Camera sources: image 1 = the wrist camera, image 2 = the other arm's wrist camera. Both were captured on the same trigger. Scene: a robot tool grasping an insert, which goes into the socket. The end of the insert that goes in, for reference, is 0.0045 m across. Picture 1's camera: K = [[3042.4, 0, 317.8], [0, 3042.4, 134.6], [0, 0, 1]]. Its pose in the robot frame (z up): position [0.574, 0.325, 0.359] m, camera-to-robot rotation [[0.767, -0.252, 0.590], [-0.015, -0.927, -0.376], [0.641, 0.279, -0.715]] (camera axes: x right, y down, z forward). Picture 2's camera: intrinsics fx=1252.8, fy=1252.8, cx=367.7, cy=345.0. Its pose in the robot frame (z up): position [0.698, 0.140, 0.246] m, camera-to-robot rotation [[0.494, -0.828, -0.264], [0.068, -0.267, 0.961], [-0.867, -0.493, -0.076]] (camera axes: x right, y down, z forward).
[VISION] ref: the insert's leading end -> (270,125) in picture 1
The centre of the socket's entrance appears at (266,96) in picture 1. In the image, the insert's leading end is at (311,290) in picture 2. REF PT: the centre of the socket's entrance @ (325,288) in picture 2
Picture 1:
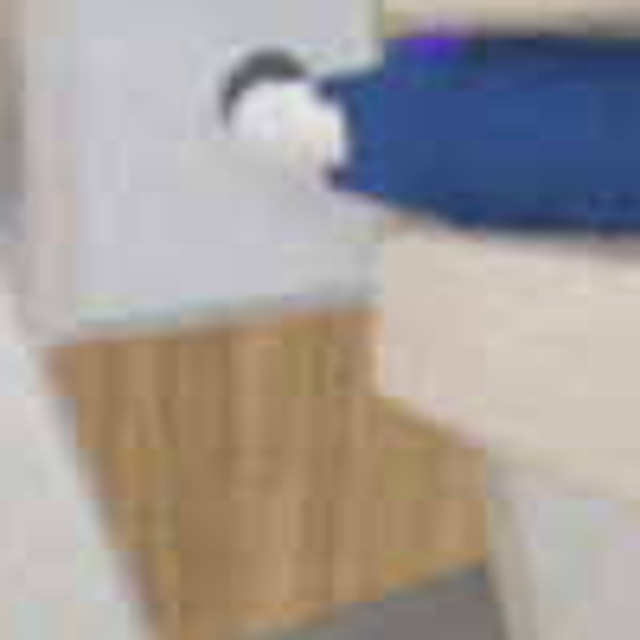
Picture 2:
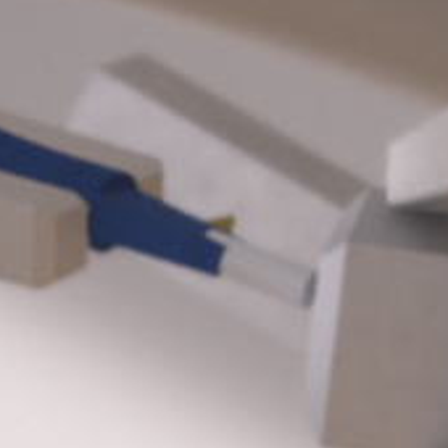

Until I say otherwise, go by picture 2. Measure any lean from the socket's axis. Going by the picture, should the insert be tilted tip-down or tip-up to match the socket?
tip-up

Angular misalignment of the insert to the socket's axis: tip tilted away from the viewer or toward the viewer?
Toward

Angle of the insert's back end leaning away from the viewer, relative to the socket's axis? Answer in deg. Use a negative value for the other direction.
17

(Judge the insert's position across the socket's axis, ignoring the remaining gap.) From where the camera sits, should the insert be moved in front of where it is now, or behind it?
behind

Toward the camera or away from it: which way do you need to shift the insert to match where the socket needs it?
Away
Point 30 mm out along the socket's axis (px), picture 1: (463,332)
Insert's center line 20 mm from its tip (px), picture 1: (444,131)
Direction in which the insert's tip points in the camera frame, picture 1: [-0.41, -0.02, 0.91]
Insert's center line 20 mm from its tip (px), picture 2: (150,227)
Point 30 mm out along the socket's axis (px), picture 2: (43,248)
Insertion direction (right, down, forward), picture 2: [0.99, 0.14, -0.03]
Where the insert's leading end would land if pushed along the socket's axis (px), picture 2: (324,292)
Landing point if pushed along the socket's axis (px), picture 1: (263,117)

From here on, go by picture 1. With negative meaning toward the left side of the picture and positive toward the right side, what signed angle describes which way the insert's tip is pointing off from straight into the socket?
-8°

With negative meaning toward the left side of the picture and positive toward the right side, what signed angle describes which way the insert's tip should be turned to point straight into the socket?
+8°

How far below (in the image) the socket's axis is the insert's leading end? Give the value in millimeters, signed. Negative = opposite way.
1.1
